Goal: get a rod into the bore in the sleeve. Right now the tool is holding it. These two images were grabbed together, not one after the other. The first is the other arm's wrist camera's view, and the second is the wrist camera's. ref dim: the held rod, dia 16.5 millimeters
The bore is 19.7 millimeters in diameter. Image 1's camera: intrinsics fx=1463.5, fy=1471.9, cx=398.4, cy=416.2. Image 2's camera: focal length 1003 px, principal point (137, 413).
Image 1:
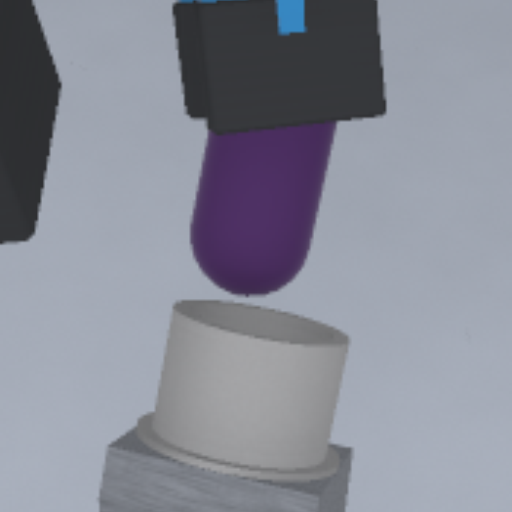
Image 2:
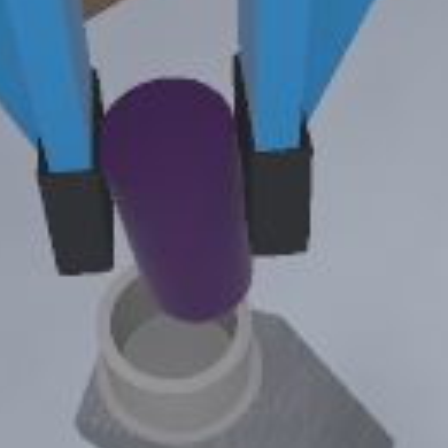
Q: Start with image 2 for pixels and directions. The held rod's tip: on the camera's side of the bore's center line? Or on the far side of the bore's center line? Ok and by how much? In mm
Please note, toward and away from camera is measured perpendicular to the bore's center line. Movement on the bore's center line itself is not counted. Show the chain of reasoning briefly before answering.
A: Image 2: tip at (203, 293), bore at (173, 321)
Image 1: tip at (239, 292), bore at (262, 322)
Let g be the gap along the axis, d the offset away from image 2's camera, and s the offset to the right in image 2
s ≈ 5.0 mm
In image 2 it looks 3.7 mm out along the axis: 0.45 g + 0.89 d - 0.03 s = 3.7
In image 1 it looks 3.3 mm out along the axis: 0.98 g - 0.03 d + 0.17 s = 3.3
Solving: g = 2.6 mm, d = 3.0 mm
Answer: far side, 3.0 mm
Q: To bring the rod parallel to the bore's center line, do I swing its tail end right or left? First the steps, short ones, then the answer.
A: Tip at (203, 293)
30 mm back along its center line: (176, 182)
If it were straight, that would be at (197, 180)
The difference has a component of 20.9 px left
At about 7.98 px/mm, that's 20.9 / 7.98 = 2.6 mm
Its tail end leans asin(2.6 / 30) = 5° that way, so its tip points right
Answer: right
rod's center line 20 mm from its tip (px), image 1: (268, 149)
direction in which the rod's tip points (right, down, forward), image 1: [-0.23, 0.93, 0.30]
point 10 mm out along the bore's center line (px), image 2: (169, 290)
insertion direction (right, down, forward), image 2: [0.09, 0.36, 0.93]
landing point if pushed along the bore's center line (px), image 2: (203, 301)
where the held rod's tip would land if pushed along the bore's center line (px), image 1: (235, 311)
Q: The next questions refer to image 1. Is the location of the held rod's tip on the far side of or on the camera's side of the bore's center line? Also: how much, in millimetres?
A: far side, 4.4 mm
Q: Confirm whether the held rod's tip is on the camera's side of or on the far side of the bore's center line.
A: far side
